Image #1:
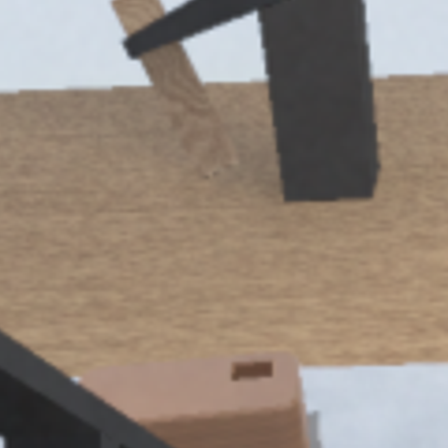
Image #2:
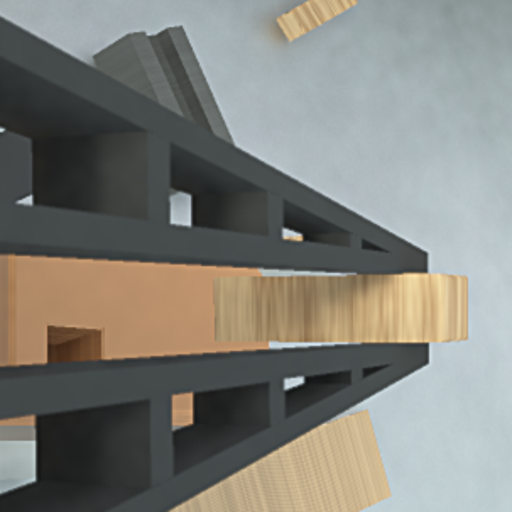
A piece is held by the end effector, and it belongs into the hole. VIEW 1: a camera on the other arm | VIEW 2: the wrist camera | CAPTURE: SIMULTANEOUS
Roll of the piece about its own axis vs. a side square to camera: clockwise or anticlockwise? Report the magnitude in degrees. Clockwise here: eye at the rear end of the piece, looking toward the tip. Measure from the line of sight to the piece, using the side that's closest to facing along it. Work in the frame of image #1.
Unclear from this view: somewhere between 15° clockwise and 25° anticlockwise. I'd look again from closer, or from another side.
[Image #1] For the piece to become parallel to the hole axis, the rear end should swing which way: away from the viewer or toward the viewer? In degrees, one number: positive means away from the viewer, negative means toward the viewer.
-11
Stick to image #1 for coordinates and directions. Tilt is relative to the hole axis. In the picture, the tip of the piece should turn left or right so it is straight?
left
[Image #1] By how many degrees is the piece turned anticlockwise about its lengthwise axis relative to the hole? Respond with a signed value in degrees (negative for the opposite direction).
8
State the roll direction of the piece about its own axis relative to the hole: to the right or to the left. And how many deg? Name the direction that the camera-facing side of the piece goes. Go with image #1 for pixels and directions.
right, 8°
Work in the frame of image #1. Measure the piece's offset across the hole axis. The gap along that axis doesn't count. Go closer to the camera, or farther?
Closer.
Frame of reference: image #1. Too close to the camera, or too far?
Too far.
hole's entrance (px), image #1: (252, 369)
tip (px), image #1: (220, 169)
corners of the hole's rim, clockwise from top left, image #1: (232, 363), (272, 359), (272, 376), (231, 379)
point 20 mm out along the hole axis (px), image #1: (239, 296)
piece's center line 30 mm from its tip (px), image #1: (156, 42)
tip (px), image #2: (232, 309)
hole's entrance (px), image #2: (76, 353)
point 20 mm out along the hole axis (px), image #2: (132, 335)
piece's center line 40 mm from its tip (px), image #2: (449, 308)
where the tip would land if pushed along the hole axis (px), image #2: (74, 359)
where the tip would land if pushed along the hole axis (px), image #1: (254, 367)
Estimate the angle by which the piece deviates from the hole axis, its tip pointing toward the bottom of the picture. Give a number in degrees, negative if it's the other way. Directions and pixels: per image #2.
-15
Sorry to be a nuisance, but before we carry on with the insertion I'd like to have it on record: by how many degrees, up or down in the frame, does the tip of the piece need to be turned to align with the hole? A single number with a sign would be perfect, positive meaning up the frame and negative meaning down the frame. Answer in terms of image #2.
-15°
